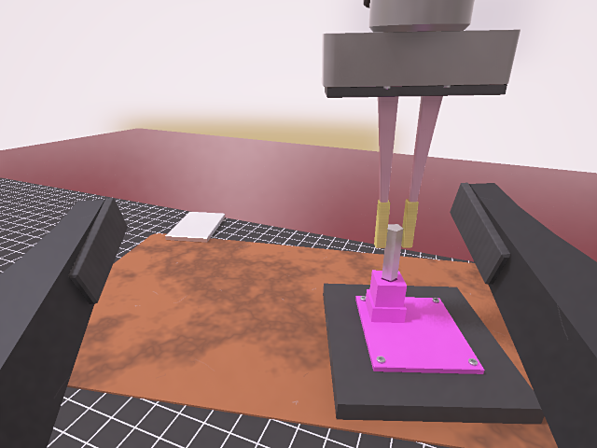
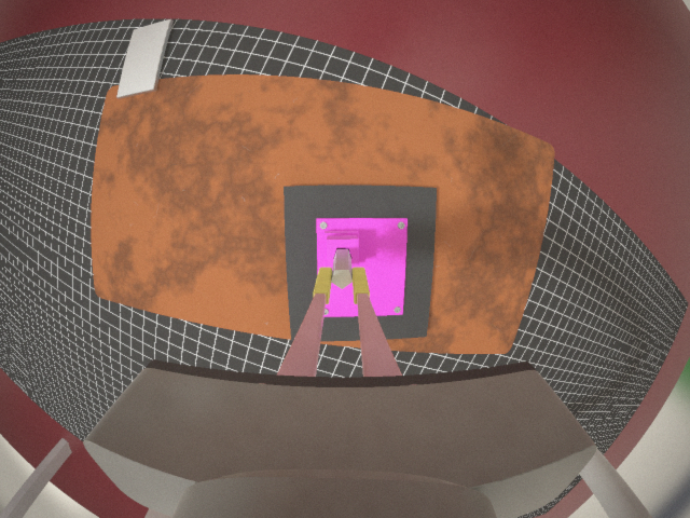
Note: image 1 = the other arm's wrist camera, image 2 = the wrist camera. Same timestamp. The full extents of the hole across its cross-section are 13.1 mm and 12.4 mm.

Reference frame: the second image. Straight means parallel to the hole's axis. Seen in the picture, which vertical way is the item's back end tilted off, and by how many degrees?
Down, 4°

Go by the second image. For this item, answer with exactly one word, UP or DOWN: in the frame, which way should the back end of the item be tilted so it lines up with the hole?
UP

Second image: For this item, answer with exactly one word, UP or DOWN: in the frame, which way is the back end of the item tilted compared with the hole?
DOWN

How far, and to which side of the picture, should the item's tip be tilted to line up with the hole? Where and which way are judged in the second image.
3° to the left
